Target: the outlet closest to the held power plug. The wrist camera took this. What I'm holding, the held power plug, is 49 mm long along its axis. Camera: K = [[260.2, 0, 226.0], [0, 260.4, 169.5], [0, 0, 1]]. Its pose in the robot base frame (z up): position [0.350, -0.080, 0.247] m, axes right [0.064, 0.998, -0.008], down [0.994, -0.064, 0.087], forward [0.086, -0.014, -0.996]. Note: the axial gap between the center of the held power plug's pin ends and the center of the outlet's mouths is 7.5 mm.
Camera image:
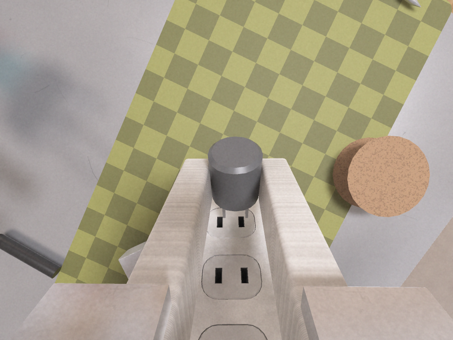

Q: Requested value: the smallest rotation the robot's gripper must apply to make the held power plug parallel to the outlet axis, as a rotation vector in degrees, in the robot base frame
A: [-1, -9, 0]

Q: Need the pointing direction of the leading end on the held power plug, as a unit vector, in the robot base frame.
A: [0.74, -0.03, -0.68]

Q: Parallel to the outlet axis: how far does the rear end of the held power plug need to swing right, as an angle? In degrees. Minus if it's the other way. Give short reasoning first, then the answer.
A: Leading end at (235, 213)
30 mm back along its center line: (235, 179)
If it were straight, that would be at (235, 173)
The difference has a component of 0.4 px left
At about 2.02 px/mm, that's 0.4 / 2.02 = 0.2 mm
Its rear end leans asin(0.2 / 30) = 0° that way
Answer: 0

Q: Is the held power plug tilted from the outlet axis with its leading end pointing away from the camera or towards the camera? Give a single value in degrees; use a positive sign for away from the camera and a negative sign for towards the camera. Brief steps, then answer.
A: Leading end at (235, 213)
30 mm back along its center line: (235, 179)
If it were straight, that would be at (235, 173)
The difference has a component of 6.2 px towards the camera
At about 1.29 px/mm, that's 6.2 / 1.29 = 4.8 mm
Its rear end leans asin(4.8 / 30) = 9° that way, so its leading end points away from the camera
Answer: 9

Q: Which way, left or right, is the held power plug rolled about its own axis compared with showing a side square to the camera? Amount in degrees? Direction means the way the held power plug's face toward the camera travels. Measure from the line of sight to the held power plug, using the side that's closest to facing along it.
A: 0°

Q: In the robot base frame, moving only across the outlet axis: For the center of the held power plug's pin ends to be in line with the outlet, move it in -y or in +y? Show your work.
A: Move right ≈ -2.8 mm, along [0.06, 1.00, 0.02]
Move away from the camera ≈ 0.3 mm, along [-0.55, 0.05, -0.83]
y: -2.8 × 1.0 + 0.3 × 0.05 = -2.8 mm
Answer: -y

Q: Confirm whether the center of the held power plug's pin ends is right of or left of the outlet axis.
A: right

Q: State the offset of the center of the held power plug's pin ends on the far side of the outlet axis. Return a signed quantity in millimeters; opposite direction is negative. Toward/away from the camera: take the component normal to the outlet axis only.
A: -0.3

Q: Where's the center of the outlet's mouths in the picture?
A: (230, 221)

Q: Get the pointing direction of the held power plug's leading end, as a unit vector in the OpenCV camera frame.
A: [0.03, 0.68, 0.74]

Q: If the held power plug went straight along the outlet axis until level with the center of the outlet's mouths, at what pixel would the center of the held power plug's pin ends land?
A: (235, 222)
